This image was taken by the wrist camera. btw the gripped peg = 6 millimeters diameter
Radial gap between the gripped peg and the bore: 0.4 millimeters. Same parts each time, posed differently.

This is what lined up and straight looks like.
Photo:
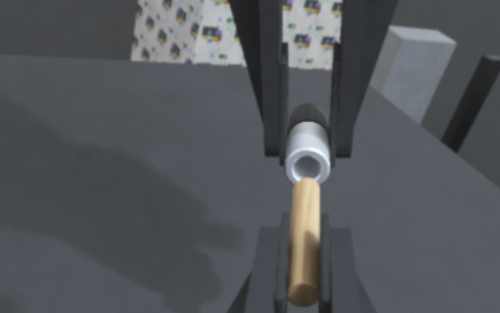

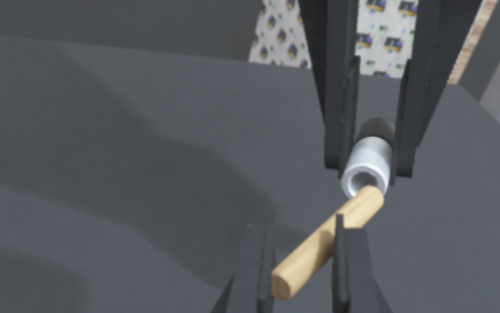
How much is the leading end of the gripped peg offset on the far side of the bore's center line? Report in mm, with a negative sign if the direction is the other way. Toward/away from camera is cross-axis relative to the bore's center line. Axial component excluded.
-2.5

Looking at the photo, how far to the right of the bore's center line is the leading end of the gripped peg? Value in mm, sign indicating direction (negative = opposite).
2.6

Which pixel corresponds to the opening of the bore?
(363, 185)

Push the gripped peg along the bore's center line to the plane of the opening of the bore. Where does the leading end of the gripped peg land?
(376, 179)

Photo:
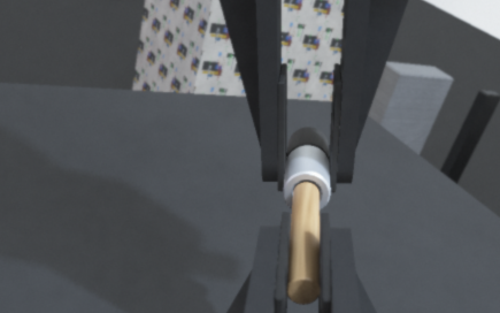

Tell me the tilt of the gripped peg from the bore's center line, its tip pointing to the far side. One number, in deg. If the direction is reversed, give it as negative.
0

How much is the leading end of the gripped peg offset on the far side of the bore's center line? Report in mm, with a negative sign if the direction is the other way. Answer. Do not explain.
-0.2

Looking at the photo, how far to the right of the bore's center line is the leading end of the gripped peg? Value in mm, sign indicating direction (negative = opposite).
-0.1

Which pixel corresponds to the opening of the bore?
(306, 194)

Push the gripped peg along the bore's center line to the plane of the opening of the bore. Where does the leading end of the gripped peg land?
(306, 193)

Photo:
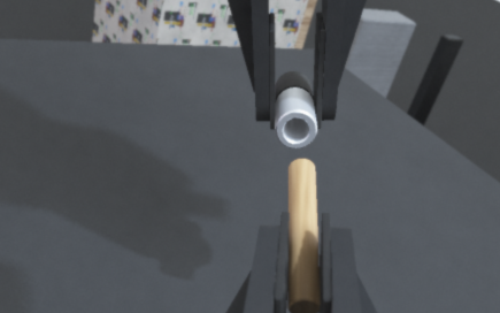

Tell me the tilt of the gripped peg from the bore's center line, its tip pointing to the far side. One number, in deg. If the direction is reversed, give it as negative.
-12

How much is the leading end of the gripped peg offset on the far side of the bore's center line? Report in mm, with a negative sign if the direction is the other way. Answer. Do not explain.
-3.7

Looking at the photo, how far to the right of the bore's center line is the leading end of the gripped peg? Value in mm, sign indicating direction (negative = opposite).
0.5

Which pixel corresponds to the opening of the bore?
(296, 130)

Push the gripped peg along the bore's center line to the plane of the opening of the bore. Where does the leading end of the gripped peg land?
(297, 117)

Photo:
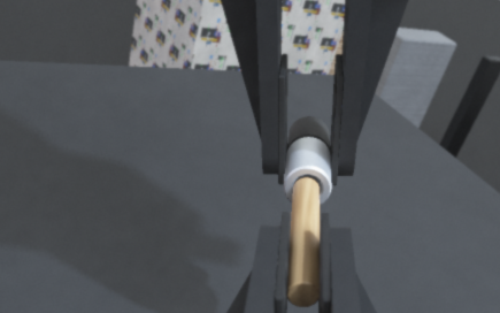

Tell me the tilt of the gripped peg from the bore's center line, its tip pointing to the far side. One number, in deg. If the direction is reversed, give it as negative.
0

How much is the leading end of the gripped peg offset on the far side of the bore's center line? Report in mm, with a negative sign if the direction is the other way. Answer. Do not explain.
0.0

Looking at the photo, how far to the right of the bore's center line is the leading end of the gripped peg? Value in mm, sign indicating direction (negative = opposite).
-0.3

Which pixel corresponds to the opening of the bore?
(307, 188)

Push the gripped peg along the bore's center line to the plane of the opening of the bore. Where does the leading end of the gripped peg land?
(306, 188)
